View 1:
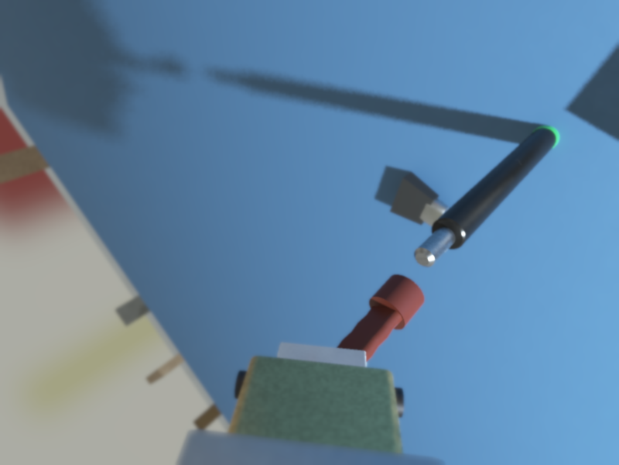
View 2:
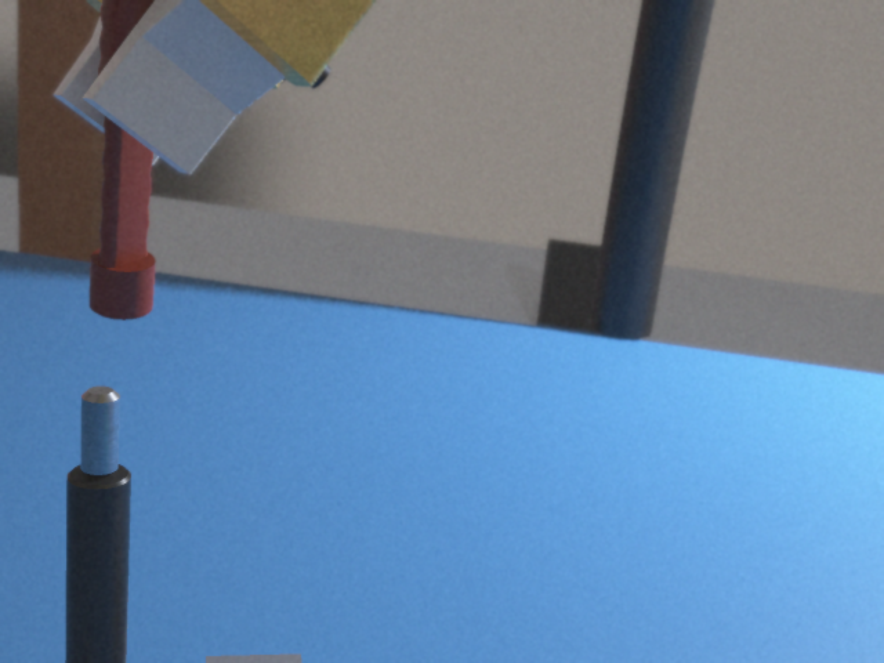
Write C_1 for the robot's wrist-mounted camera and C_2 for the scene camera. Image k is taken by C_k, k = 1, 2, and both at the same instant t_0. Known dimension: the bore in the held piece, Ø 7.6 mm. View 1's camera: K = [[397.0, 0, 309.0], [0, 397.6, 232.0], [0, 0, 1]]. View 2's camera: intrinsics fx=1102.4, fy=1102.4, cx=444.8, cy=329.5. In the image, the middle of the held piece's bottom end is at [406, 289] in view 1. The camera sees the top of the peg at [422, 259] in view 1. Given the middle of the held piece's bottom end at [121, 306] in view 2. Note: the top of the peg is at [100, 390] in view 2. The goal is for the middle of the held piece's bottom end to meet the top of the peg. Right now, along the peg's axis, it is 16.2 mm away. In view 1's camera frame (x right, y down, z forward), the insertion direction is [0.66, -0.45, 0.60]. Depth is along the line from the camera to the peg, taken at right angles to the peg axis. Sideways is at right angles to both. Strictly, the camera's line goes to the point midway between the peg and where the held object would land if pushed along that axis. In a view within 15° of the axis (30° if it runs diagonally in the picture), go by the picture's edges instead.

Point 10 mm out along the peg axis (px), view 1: [405, 275]
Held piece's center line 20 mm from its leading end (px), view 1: [364, 339]
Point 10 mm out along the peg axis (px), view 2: [101, 340]
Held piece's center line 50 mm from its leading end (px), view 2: [133, 43]
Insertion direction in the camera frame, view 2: [-0.11, 0.95, 0.29]
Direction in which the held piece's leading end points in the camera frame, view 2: [-0.17, 0.88, 0.44]
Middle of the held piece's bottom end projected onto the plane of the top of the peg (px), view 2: [119, 386]
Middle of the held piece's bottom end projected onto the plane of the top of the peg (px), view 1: [433, 261]
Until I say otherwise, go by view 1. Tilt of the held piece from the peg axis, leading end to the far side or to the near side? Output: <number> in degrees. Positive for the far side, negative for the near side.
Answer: -10
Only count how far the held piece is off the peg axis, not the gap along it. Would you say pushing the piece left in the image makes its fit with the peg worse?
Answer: No
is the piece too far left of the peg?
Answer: no
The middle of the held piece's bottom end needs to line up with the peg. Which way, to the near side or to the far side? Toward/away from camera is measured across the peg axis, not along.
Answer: Far side
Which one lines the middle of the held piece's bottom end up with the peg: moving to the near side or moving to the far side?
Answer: Far side
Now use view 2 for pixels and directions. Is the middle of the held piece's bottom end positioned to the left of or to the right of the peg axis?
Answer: Right
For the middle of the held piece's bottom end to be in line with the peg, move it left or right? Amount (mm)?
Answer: Left, 3.4 mm
